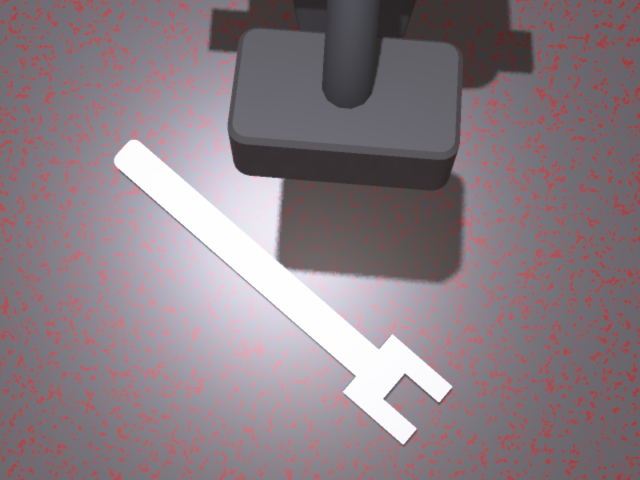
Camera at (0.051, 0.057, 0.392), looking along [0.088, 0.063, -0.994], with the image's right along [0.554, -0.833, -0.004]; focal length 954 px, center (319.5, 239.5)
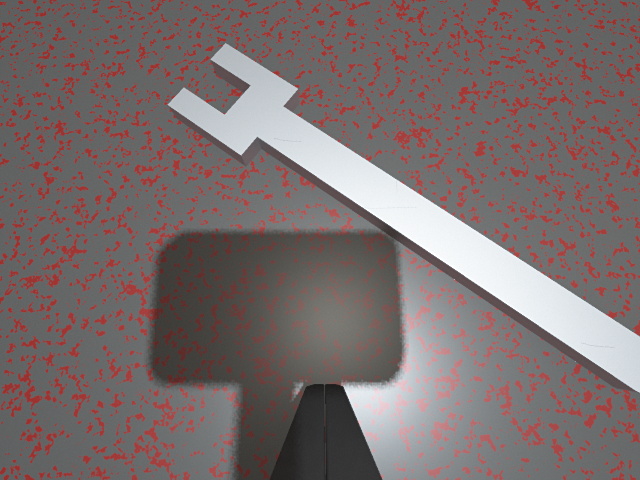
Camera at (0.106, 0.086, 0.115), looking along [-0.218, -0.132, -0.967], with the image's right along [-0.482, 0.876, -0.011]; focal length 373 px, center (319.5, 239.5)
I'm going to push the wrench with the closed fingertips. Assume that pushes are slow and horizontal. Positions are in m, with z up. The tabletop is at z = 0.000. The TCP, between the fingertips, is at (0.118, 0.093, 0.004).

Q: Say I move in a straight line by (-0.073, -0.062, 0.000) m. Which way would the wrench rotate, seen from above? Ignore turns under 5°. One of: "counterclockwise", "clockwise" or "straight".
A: clockwise

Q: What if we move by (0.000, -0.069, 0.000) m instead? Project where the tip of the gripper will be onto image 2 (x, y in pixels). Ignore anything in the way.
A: (123, 271)

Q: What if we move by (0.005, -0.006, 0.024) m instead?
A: (291, 412)
